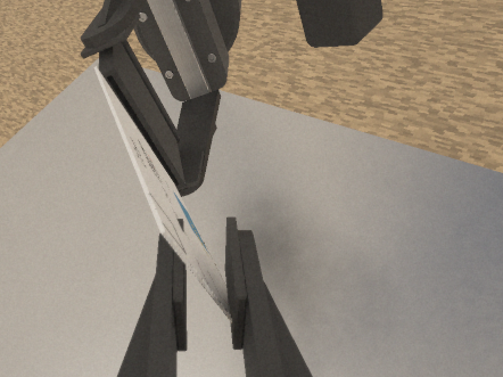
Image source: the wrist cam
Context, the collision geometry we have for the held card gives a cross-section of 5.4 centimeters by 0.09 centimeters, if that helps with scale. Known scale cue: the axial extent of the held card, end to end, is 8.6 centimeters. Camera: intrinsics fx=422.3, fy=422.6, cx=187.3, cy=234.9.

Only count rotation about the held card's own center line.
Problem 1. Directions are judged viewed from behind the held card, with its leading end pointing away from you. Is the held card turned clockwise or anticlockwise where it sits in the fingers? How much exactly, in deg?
Anticlockwise, 25°
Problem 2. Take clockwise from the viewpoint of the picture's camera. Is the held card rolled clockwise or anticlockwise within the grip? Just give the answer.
Anticlockwise
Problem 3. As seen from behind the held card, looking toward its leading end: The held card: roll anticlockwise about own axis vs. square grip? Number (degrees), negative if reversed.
25
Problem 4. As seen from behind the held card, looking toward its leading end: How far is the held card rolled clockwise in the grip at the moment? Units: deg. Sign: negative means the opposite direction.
-25
